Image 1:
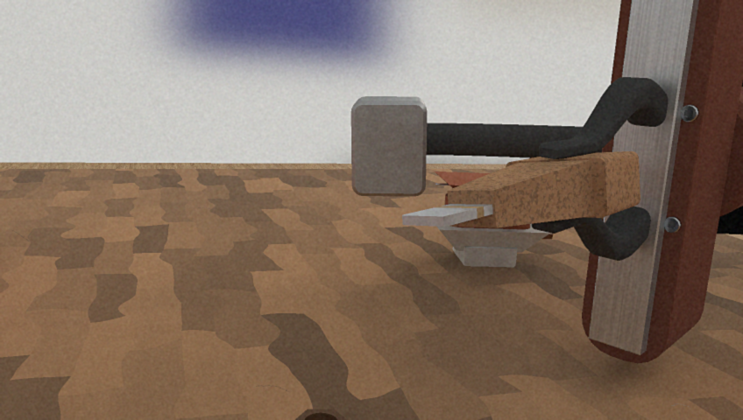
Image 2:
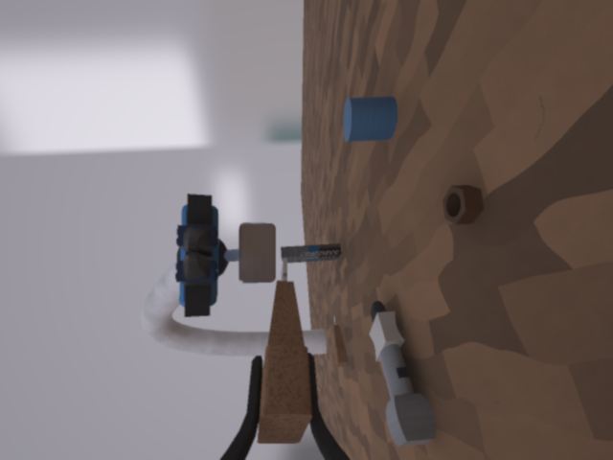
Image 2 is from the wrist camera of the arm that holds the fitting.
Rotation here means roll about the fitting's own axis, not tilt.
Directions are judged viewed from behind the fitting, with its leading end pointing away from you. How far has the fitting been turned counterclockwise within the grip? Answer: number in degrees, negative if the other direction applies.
-10.1
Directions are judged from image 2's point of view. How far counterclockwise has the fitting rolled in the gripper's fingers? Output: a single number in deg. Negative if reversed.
-10.1
